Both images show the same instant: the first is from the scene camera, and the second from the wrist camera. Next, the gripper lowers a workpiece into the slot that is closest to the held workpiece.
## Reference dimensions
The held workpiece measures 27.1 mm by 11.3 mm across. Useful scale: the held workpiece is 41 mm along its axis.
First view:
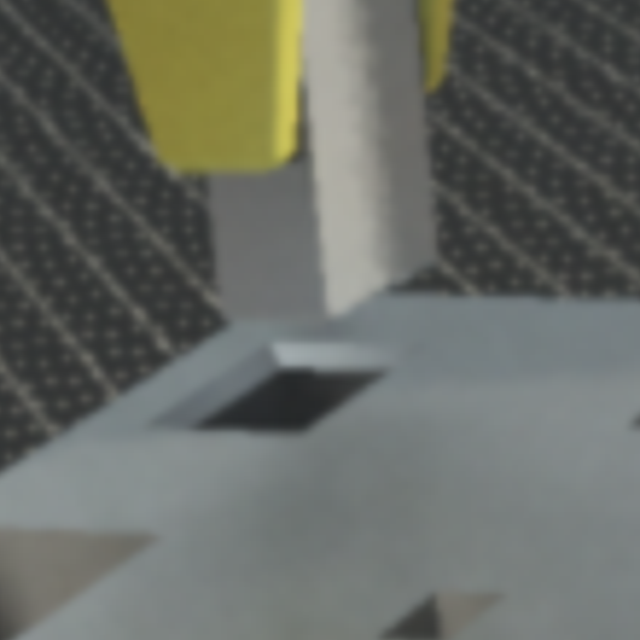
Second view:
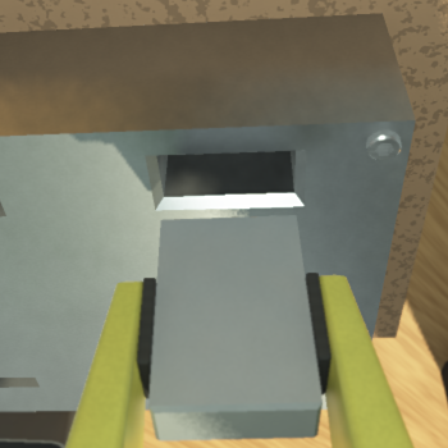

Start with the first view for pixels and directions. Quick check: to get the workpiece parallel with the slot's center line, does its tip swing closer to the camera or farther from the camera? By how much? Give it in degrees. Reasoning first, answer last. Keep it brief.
If it were straight, the workpiece would be seen about 76° from end-on
It's seen about 79° from end-on
Its tail end leans 79 - 76 = 3° farther from the camera, so its tip points closer to the camera
So: 3 degrees farther
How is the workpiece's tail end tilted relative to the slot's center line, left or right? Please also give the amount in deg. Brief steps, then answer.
Tip at (332, 294)
20 mm back along its center line: (312, 90)
If it were straight, that would be at (316, 91)
The difference has a component of 3.6 px left
At about 10.4 px/mm, that's 3.6 / 10.4 = 0.3 mm
Its tail end leans asin(0.3 / 20) = 1° that way, so its tip points right
So: 1 degree left
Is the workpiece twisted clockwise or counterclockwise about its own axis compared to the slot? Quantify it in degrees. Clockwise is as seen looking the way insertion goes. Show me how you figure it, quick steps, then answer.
Across its tip, its midline runs from (286, 294) to (377, 294)
Matched to the slot, that would run from (286, 295) to (378, 294)
So it's rolled about 1° clockwise
So: 1 degree clockwise
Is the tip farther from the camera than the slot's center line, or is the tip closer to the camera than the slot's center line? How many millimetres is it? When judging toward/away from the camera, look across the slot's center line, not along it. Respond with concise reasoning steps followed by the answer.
The first view: tip at (332, 294), slot at (285, 386)
The second view: tip at (228, 233), slot at (227, 181)
Let g be the gap along the axis, d the offset away from the first view's camera, and s the offset to the right in the first view
s ≈ 5.2 mm
In the first view it looks 8.5 mm out along the axis: 0.97 g + 0.25 d = 8.5
In the second view it looks 0.4 mm across the axis (right is positive): 0.9 d + 0.44 s = 0.4
Solving: g = 9.3 mm, d = -2.1 mm
So: 2.1 mm closer
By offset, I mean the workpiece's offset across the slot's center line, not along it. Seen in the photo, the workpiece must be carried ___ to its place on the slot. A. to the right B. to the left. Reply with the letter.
B
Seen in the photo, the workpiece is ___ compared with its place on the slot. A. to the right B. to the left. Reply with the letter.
A
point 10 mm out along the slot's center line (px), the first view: (277, 287)
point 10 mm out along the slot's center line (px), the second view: (227, 217)
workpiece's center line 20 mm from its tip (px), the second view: (231, 315)
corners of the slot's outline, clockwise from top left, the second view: (155, 162), (296, 157), (295, 200), (163, 204)
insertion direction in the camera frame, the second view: [0.03, -0.70, 0.71]
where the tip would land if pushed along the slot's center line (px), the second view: (228, 199)
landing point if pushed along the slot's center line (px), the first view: (339, 388)
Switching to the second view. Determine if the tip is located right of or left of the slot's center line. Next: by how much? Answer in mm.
0.4 mm right
